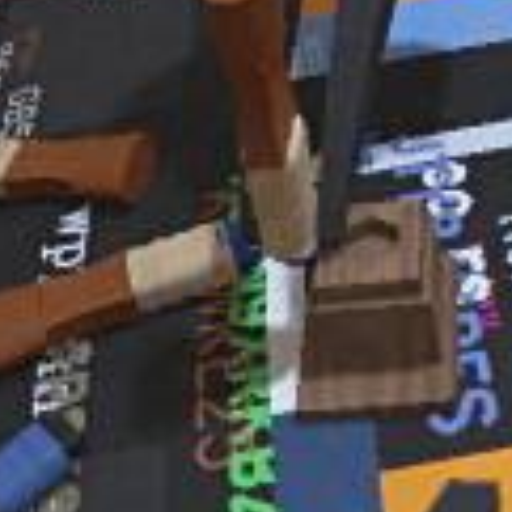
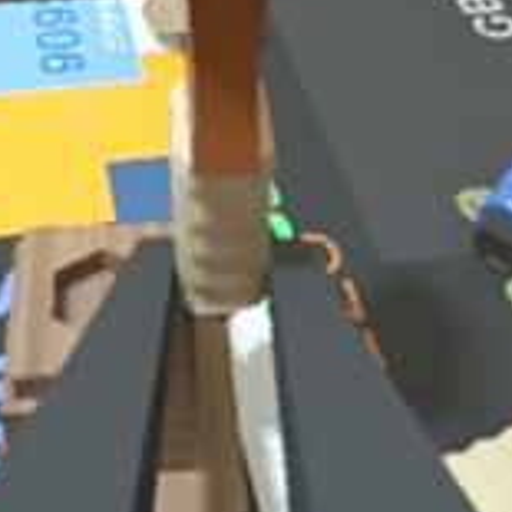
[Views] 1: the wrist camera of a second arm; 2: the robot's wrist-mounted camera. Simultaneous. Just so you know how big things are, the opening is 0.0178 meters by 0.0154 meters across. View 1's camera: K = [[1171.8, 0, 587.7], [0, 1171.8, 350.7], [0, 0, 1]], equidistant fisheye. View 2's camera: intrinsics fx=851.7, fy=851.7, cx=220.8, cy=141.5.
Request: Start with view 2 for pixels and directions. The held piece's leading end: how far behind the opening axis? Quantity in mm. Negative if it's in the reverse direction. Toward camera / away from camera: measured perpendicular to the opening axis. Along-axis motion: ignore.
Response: 2.2

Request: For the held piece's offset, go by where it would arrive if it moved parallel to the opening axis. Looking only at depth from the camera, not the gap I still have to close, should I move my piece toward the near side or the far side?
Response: Toward the near side.

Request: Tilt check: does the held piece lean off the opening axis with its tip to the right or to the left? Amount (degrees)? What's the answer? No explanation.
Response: Right, 4.7°

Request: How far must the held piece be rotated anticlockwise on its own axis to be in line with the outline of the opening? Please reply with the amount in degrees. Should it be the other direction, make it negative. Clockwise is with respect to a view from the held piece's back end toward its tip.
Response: 1.6

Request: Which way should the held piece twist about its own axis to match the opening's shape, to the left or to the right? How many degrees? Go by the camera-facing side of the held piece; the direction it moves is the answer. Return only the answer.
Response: Right, 1.6°

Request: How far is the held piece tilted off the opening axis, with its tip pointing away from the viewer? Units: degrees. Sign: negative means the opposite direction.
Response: -1.0

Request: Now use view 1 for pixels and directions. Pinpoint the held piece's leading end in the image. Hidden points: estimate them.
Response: (295, 247)

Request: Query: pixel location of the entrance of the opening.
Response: (369, 240)

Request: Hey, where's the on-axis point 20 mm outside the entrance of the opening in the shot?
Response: (354, 182)

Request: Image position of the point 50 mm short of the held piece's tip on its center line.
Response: (263, 93)

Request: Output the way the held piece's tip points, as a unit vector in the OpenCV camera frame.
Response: [-0.04, 0.62, 0.78]

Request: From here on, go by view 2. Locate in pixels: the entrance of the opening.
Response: (101, 292)

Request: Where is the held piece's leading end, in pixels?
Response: (220, 284)

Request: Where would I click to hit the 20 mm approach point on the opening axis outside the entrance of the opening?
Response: (99, 211)

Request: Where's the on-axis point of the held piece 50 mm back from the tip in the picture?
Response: (220, 34)

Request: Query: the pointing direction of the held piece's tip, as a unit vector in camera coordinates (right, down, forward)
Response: [0.00, 0.72, 0.70]

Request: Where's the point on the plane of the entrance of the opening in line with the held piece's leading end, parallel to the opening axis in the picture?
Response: (220, 286)

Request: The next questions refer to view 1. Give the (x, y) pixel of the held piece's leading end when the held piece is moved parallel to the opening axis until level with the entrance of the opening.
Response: (295, 249)
